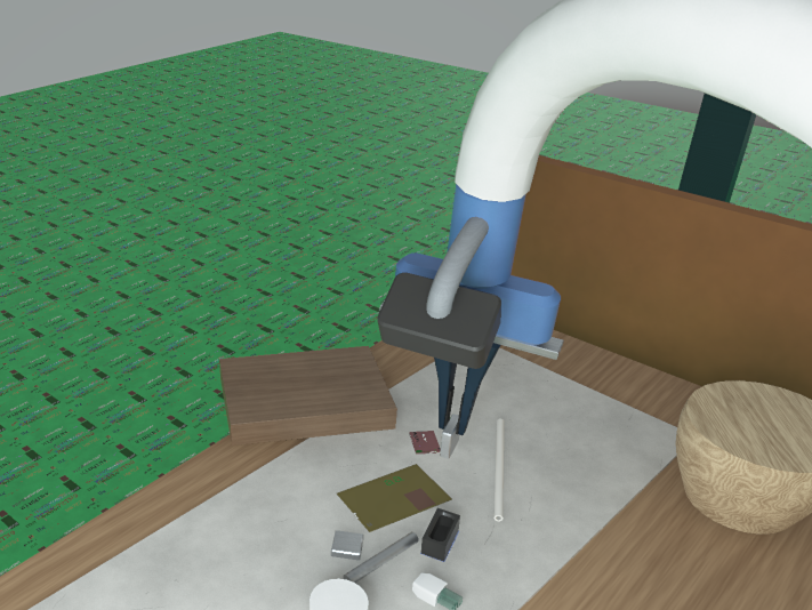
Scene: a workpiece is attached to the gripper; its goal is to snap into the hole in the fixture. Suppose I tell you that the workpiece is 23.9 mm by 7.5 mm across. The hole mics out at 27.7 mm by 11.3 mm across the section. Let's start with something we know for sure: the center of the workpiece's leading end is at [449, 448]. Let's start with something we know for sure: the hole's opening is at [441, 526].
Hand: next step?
It's lined up and straight, so push it straight in.
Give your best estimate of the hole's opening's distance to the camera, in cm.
69.7 cm
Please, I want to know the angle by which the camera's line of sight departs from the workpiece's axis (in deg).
47.2°
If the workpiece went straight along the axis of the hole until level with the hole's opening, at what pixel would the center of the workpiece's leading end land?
[441, 527]
